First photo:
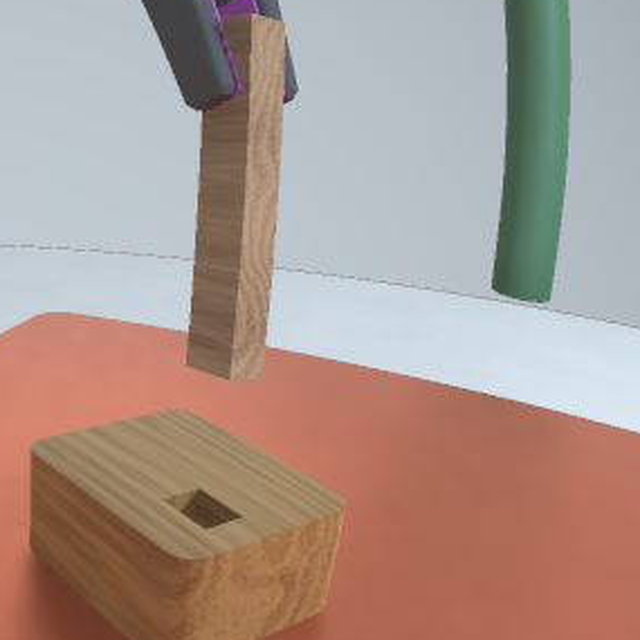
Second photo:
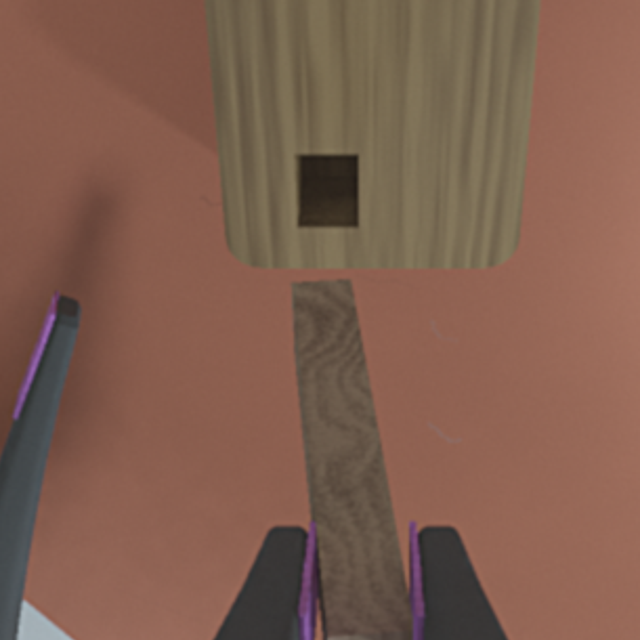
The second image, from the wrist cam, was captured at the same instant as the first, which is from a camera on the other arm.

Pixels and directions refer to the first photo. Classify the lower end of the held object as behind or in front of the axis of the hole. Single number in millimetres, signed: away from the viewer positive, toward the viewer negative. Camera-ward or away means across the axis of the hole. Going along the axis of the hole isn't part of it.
-1.7
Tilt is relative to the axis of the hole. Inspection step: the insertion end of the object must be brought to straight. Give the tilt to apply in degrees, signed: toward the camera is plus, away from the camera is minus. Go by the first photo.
-8°
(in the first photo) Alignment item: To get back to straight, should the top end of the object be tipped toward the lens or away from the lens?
The top end should be tipped 8° toward the lens.
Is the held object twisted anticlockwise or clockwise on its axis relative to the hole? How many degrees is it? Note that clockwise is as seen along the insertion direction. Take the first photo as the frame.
0°
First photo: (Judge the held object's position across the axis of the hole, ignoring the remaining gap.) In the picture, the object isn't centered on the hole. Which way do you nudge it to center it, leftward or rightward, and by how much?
Leftward, 1.8 mm
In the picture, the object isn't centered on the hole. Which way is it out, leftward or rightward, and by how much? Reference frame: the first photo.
Rightward, 1.8 mm
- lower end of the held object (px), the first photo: (223, 371)
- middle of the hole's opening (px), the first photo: (202, 508)
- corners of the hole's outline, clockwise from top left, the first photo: (161, 499), (199, 488), (243, 517), (205, 529)
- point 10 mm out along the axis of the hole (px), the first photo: (206, 471)
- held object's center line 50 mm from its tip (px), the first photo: (240, 149)
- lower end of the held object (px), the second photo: (322, 317)
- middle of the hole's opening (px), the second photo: (327, 191)
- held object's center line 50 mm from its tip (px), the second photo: (349, 512)
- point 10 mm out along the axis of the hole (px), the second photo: (325, 220)
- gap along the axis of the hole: 36.2 mm
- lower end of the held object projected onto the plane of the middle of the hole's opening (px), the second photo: (328, 202)
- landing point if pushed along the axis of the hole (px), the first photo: (208, 512)
